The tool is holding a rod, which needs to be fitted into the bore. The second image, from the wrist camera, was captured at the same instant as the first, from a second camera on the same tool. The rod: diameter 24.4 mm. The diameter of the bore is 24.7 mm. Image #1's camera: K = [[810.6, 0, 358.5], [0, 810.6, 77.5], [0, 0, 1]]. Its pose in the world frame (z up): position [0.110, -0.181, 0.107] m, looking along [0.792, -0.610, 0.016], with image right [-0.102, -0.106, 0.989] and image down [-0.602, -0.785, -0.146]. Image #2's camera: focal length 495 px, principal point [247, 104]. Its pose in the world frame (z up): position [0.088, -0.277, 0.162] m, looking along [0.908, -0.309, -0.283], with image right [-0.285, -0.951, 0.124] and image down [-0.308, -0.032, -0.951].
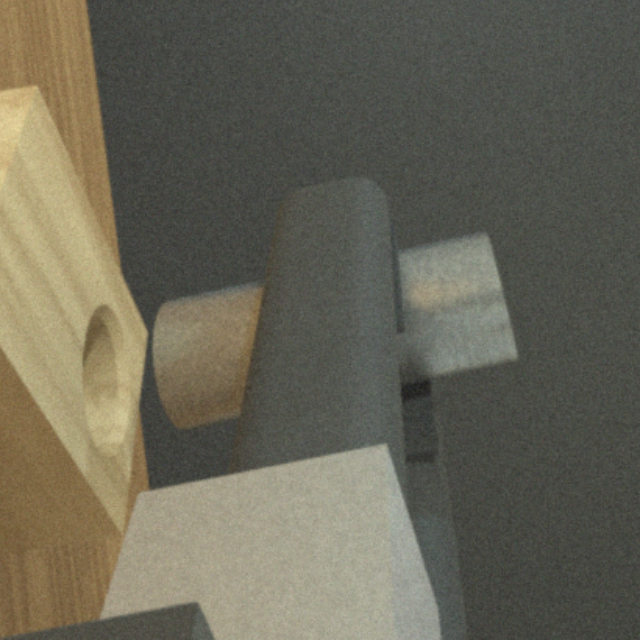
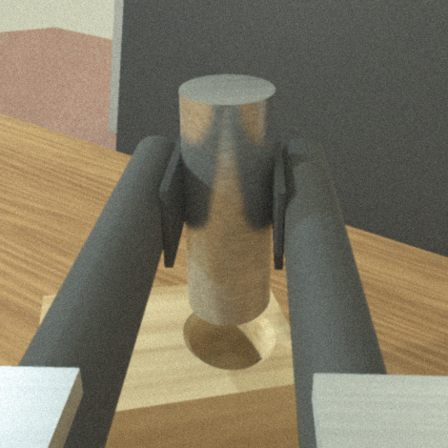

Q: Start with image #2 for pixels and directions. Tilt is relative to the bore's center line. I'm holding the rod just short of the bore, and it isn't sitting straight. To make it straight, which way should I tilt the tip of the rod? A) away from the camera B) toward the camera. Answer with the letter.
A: B
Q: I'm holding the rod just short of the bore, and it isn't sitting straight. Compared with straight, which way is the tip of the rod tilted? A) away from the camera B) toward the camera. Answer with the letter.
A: A
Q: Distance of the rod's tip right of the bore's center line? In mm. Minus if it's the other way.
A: -1.7
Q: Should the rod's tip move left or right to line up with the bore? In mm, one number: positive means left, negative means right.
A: -1.7
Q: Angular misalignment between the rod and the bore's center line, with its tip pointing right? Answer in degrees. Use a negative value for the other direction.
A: +6.6
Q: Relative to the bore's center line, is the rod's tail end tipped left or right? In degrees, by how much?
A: left, 6.6°
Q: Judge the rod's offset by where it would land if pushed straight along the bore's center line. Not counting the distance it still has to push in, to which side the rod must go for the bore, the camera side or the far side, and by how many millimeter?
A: To the far side, 1.1 mm.
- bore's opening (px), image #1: [108, 378]
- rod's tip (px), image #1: [178, 363]
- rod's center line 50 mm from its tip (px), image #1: [425, 311]
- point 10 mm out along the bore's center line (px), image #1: [158, 370]
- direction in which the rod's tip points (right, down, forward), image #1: [-0.97, 0.23, 0.09]
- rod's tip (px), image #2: [229, 294]
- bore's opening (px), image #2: [229, 332]
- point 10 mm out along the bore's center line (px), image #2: [233, 305]
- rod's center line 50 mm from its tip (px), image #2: [227, 141]
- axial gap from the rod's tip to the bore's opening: 14.6 mm
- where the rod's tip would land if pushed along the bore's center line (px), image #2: [223, 334]
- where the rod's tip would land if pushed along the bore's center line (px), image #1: [104, 374]
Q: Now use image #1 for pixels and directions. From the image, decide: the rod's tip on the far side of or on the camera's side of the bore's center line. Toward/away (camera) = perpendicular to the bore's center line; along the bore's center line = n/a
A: camera's side
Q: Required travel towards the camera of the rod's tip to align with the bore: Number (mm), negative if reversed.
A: -1.9
